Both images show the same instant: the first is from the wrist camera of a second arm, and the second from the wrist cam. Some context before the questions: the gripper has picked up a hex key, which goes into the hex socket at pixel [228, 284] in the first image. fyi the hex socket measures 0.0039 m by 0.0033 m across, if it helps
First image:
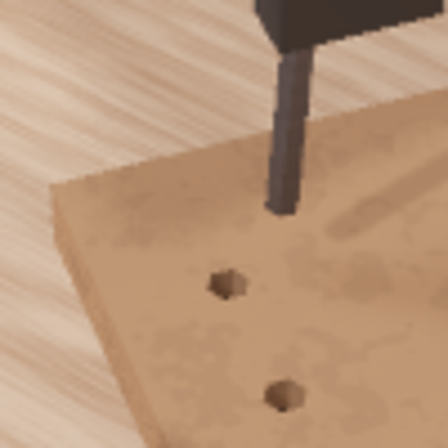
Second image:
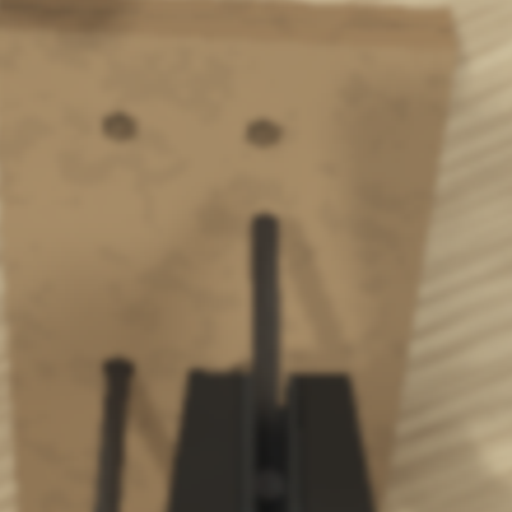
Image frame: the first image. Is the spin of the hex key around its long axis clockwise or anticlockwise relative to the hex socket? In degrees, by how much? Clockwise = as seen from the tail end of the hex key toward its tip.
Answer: Can't tell exactly from this view: probably between 13 degrees clockwise and 23 degrees anticlockwise. I'd look again from closer, or from another side.
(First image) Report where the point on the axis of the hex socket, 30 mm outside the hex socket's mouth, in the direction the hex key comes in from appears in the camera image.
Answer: (222, 9)
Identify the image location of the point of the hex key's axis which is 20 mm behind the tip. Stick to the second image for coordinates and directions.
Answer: (266, 385)
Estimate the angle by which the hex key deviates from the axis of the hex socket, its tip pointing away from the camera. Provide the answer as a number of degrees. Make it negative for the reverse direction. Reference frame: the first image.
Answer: -2
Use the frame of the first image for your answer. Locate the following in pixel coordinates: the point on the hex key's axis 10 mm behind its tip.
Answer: (291, 114)
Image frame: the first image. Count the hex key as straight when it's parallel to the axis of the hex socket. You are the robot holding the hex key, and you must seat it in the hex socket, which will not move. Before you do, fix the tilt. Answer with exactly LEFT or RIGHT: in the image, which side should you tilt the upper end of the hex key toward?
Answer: LEFT
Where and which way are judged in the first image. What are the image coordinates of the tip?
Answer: (281, 207)
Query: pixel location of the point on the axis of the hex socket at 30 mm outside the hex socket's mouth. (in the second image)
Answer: (266, 354)
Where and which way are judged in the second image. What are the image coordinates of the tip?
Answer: (264, 221)
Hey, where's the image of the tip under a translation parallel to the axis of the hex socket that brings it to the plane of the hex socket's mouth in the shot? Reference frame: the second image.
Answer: (263, 175)
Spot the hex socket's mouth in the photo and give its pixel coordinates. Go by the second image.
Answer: (263, 133)
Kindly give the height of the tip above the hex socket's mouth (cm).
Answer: 0.7
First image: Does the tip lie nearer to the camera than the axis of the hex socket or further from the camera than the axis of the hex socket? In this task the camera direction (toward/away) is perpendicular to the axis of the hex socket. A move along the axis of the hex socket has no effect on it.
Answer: further
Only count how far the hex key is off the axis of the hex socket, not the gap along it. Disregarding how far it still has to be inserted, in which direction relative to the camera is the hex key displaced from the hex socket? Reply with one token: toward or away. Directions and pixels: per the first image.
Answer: away
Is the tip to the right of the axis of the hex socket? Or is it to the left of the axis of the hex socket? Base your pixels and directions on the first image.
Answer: right
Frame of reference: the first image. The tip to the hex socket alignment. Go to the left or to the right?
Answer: left
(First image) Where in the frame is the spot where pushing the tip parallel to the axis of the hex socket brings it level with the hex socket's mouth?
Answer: (281, 267)
